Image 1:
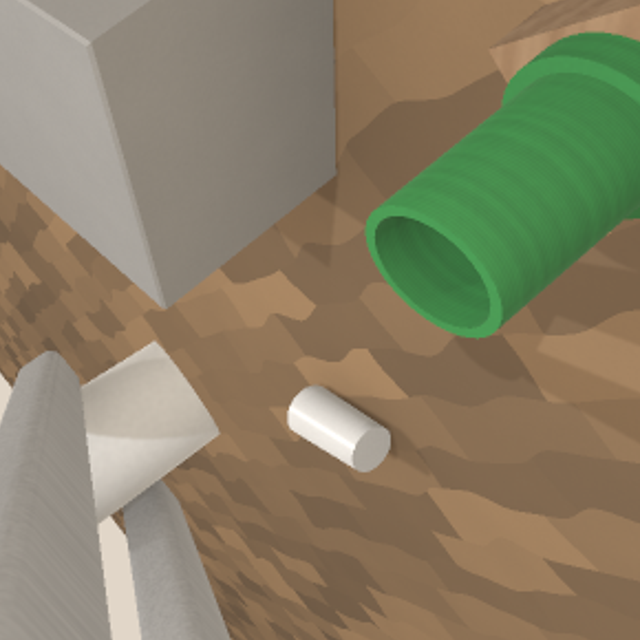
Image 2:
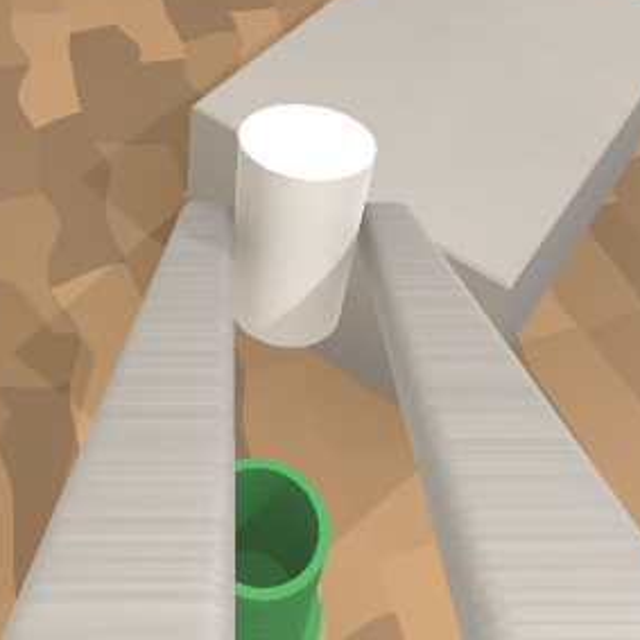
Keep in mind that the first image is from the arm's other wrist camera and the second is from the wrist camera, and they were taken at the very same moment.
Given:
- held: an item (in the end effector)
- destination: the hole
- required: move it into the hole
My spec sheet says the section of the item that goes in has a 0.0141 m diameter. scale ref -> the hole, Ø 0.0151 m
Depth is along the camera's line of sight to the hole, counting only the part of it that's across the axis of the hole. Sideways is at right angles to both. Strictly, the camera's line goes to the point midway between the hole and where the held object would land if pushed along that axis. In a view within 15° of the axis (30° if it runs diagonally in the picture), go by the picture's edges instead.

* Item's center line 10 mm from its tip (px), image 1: (116, 435)
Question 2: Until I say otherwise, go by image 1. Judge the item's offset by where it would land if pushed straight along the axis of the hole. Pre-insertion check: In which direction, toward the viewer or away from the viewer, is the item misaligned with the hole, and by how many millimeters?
Away from the viewer, 12.0 mm
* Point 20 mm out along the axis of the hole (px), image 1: (293, 387)
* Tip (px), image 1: (186, 387)
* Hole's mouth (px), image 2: (260, 524)
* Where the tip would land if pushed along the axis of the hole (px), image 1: (345, 257)
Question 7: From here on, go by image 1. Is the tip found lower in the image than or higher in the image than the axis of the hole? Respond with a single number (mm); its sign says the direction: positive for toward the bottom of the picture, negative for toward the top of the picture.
-7.3
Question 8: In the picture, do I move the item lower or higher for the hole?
Move it lower in the picture.
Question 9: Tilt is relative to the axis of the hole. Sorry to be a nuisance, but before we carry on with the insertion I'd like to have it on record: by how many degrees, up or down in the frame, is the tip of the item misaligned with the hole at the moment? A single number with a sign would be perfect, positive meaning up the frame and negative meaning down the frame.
-5°
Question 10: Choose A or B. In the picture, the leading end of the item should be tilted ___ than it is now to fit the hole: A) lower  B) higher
B
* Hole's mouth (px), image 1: (429, 272)
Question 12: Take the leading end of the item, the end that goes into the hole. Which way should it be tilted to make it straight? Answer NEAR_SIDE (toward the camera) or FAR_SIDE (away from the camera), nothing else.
FAR_SIDE
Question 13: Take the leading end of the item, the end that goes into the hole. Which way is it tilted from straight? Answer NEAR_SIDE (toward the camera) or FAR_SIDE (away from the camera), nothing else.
NEAR_SIDE
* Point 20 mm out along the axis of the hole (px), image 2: (274, 441)
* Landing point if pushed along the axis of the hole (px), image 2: (266, 422)
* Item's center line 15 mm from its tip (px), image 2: (298, 206)
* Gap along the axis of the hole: 25.9 mm
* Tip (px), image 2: (284, 306)
